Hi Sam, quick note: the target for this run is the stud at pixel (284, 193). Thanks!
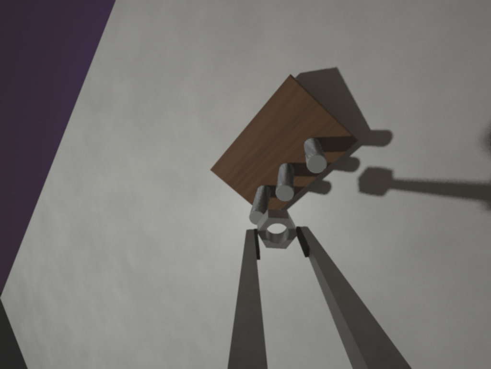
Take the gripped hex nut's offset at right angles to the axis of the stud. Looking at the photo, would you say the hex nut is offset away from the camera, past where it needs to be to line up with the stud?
Yes
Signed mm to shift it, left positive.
-2.6 mm
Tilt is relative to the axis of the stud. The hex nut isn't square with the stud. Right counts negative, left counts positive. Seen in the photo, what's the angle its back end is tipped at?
-7°
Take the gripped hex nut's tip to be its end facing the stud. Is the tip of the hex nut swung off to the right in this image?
No.
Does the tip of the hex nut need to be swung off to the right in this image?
Yes.
